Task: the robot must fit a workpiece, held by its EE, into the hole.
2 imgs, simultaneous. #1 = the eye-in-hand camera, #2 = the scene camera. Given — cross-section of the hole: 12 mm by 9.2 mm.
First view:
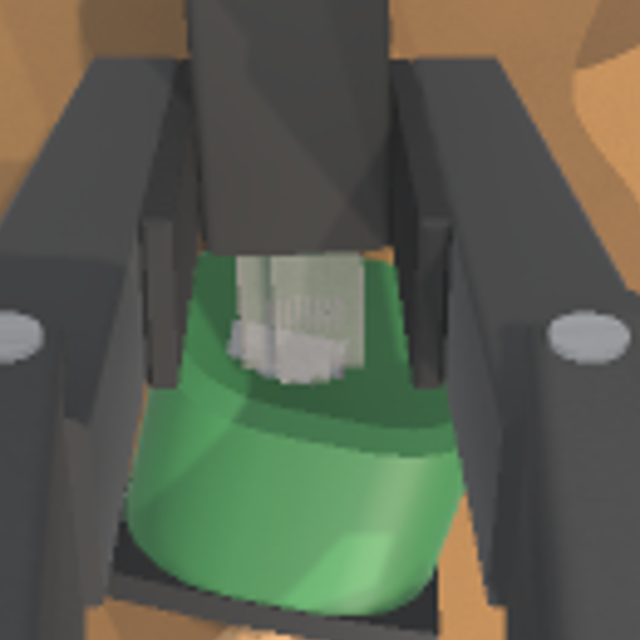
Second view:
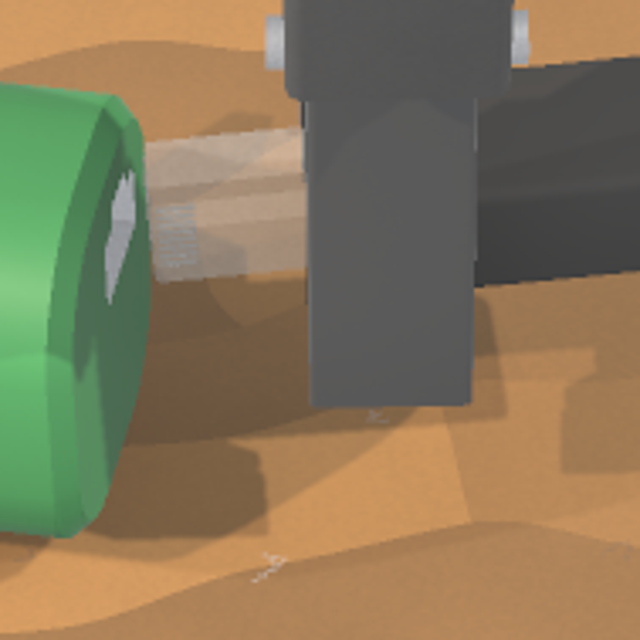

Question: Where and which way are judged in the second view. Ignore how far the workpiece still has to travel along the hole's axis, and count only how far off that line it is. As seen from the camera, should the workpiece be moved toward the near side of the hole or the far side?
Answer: far

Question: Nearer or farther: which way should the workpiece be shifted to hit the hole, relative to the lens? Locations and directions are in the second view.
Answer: Farther

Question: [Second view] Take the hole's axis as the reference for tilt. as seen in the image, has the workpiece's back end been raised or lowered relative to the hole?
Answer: it's been raised.

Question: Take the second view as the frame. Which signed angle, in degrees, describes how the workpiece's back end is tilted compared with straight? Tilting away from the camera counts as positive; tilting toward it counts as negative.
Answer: +8.4°

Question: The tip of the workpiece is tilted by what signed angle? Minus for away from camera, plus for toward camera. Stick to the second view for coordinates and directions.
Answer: +8.4°

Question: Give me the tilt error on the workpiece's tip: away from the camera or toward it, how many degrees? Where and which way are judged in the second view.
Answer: Toward the camera, 8.4°

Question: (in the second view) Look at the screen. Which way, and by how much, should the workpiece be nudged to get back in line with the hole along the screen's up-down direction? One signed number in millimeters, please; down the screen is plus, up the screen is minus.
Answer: +2.5 mm

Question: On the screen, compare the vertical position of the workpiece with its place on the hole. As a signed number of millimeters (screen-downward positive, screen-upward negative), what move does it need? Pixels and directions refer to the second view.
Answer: +2.5 mm
